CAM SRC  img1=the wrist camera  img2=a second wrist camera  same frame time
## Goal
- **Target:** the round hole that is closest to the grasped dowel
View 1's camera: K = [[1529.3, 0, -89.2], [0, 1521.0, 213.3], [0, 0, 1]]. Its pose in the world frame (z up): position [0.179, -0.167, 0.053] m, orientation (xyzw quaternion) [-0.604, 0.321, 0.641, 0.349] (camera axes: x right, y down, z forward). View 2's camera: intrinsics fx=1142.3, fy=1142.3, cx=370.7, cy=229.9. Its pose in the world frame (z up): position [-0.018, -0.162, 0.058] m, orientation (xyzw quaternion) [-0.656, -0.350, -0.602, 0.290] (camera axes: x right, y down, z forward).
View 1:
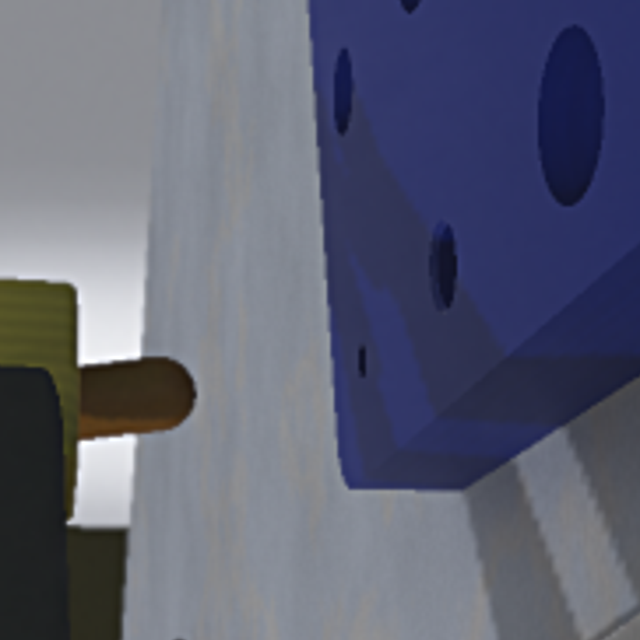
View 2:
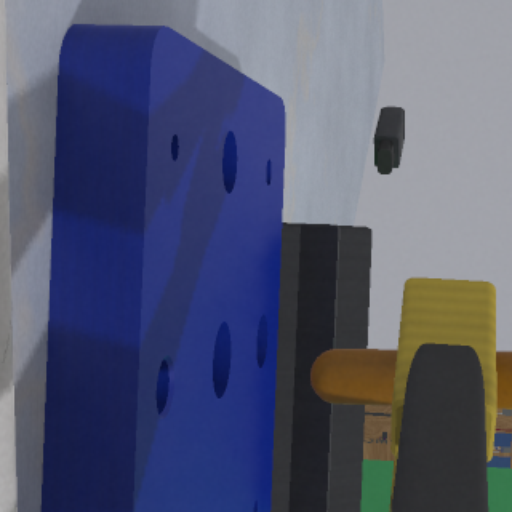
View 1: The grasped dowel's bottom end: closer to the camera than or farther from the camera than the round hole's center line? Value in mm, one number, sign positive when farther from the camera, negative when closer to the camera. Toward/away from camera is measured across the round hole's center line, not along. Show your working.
View 1: tip at [195, 388], round hole at [442, 266]
View 2: tip at [311, 375], round hole at [165, 386]
Let g be the gap along the axis, d the offset away from view 1's camera, and s the offset downward in view 1
s ≈ 11.8 mm
In view 1 it looks 22.0 mm out along the axis: 0.96 g + 0.27 d - 0.01 s = 22.0
In view 2 it looks -2.5 mm across the axis (down is positive): -0.99 d - 0.14 s = -2.5
Solving: g = 22.8 mm, d = 0.9 mm
Answer: 0.9

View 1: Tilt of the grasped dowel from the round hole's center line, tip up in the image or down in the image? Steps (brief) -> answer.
Tip at [195, 388]
10 mm back along its center line: [89, 401]
If it were straight, that would be at [88, 387]
The difference has a component of 15.0 px down in the image
At about 10.6 px/mm, that's 15.0 / 10.6 = 1.4 mm
Its back end leans asin(1.4 / 10) = 8° that way, so its tip points up in the image
Answer: up

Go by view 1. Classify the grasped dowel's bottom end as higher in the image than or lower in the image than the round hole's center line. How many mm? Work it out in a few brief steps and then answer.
Tip at [195, 388], round hole at [442, 266]
Gap along the axis ≈ 22.7 mm
Pushed straight in, it lands at [441, 393]
Its miss has a component of 127.0 px down in the image
Scale that way ≈ 10.72 px/mm
Offset = 127.0 / 10.72 = 11.8 mm
Answer: lower, 11.8 mm
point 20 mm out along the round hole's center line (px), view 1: [225, 263]
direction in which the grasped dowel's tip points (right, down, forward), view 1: [0.99, -0.13, -0.06]
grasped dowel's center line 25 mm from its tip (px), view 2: [503, 380]
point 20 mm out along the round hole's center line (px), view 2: [304, 394]
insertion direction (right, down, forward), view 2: [-0.99, -0.04, 0.11]
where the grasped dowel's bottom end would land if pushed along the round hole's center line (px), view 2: [142, 366]
